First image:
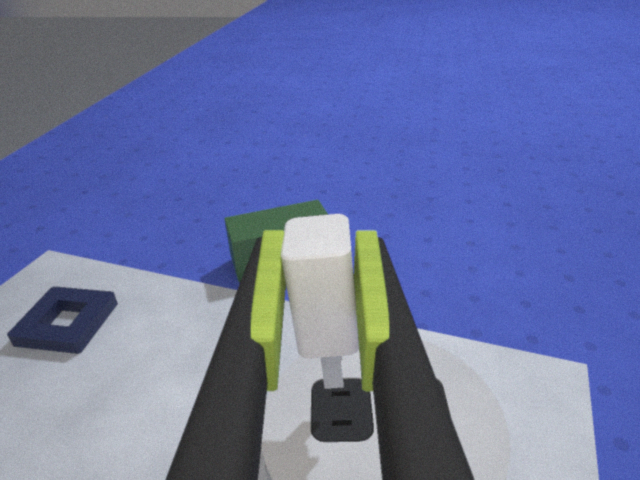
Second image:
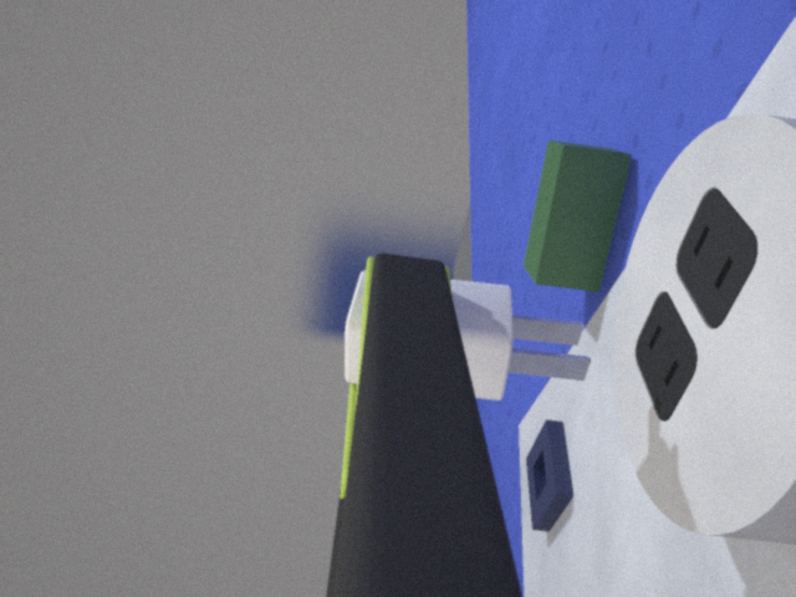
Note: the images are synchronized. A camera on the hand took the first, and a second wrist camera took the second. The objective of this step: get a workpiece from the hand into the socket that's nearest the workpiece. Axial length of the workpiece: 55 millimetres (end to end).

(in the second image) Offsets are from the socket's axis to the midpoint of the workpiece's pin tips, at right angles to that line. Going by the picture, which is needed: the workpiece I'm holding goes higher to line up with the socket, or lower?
higher

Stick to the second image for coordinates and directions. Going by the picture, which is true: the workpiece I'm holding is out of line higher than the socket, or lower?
lower

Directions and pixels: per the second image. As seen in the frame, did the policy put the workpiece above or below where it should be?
Below

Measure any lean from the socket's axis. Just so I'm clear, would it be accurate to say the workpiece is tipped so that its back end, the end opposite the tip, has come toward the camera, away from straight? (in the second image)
No

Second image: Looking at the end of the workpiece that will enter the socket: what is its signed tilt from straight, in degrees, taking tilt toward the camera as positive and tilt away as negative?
6°

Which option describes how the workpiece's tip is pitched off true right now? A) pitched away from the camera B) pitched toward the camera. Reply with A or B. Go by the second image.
B

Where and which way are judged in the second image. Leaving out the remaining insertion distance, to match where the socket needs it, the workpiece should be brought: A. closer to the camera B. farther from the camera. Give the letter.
A

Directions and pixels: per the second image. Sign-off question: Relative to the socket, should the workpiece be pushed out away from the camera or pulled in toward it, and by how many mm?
In toward the camera, 2.0 mm

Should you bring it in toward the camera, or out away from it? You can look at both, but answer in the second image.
In toward the camera
